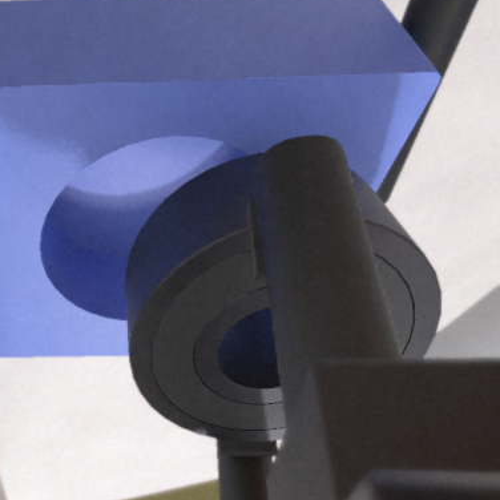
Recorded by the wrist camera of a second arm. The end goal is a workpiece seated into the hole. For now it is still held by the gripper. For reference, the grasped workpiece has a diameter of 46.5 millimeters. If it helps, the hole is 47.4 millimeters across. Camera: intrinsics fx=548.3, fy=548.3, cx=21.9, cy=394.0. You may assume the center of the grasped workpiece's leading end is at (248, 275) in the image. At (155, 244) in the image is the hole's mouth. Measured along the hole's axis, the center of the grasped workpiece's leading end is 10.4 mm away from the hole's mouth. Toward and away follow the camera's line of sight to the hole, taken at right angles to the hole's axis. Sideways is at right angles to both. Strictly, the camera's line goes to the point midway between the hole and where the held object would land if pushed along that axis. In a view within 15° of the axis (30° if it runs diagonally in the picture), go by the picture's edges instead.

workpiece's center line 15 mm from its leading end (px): (265, 323)
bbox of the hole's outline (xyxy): [40, 136, 279, 320]
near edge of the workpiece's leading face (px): (229, 160)
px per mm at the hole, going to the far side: 3.7
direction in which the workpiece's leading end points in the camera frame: [0.10, -0.70, 0.71]
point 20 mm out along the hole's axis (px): (168, 319)
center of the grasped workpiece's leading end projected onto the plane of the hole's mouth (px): (237, 238)
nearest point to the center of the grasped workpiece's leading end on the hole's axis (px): (161, 281)
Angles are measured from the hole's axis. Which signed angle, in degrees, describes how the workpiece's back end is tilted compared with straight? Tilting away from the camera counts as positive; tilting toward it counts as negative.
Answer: -13°
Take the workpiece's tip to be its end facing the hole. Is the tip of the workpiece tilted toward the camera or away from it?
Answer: away
